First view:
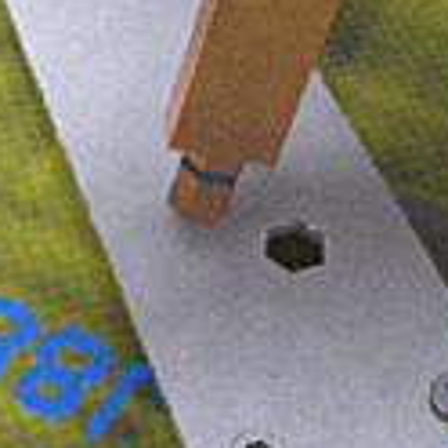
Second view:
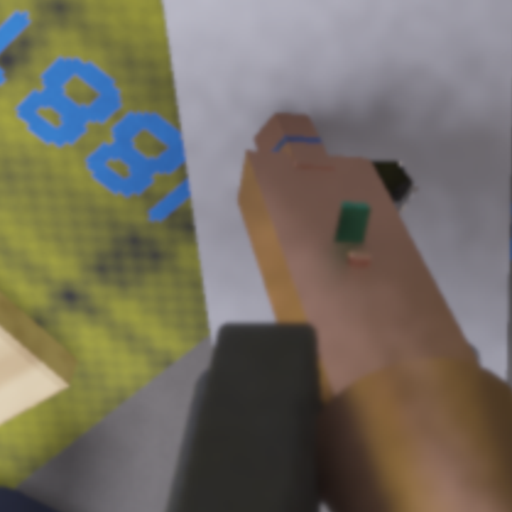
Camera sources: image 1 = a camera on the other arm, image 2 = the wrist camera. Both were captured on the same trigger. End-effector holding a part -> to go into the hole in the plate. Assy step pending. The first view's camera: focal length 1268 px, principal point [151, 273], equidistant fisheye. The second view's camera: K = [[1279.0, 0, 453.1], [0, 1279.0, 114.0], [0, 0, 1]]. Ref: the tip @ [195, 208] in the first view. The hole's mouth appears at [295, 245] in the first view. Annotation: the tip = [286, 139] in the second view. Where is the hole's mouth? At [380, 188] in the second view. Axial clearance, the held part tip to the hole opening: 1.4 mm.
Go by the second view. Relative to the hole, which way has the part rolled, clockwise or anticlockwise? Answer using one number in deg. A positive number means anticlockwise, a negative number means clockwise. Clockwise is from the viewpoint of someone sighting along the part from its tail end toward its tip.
-14
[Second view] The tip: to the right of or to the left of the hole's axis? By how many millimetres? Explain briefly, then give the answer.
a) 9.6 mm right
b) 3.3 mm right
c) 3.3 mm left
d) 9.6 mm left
Tip at [286, 139], hole at [380, 188]
Gap along the axis ≈ 1.4 mm
Pushed straight in, it lands at [287, 130]
Its miss has a component of 99.9 px to the left
Scale that way ≈ 10.37 px/mm
Offset = 99.9 / 10.37 = 9.6 mm
Final answer: d
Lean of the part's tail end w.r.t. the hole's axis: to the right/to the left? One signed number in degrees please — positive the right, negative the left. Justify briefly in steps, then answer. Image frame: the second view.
Tip at [286, 139]
30 mm back along its center line: [361, 314]
If it were straight, that would be at [240, 363]
The difference has a component of 113.4 px to the right
At about 13.48 px/mm, that's 113.4 / 13.48 = 8.4 mm
Its tail end leans asin(8.4 / 30) = 16° that way, so its tip points to the left
Final answer: 16
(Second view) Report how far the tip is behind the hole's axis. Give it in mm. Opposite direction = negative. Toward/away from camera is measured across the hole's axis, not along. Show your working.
The second view: tip at [286, 139], hole at [380, 188]
The first view: tip at [195, 208], hole at [295, 245]
Let g be the gap along the axis, d the offset away from the second view's camera, and s the offset to the right in the second view
s ≈ -9.6 mm
In the second view it looks -3.8 mm out along the axis: 0.59 g + 0.8 d + 0.05 s = -3.8
In the first view it looks 2.2 mm out along the axis: 0.65 g - 0.71 d + 0.25 s = 2.2
Solving: g = 1.4 mm, d = -5.2 mm
Final answer: -5.2
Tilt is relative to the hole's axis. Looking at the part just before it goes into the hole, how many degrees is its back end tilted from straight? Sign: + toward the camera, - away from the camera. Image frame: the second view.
+10°
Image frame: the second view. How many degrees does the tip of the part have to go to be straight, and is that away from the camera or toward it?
10°, toward the camera
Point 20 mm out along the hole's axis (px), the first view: [315, 103]
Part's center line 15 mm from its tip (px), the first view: [238, 87]
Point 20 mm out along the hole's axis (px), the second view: [368, 327]
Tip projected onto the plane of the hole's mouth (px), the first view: [194, 217]
